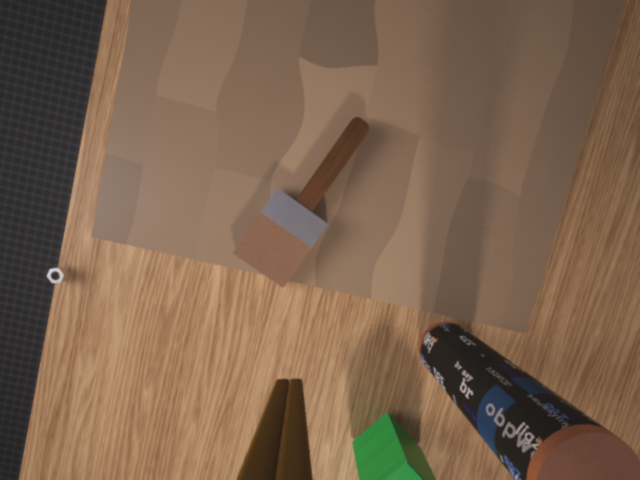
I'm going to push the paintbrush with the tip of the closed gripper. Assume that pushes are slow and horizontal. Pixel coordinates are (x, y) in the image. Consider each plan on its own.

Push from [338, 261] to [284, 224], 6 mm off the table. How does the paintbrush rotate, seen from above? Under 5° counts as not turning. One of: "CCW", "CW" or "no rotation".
CW

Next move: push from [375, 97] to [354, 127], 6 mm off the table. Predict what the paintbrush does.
It slides along with almost no turn.

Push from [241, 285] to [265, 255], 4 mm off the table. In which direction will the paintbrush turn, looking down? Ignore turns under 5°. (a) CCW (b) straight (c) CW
b
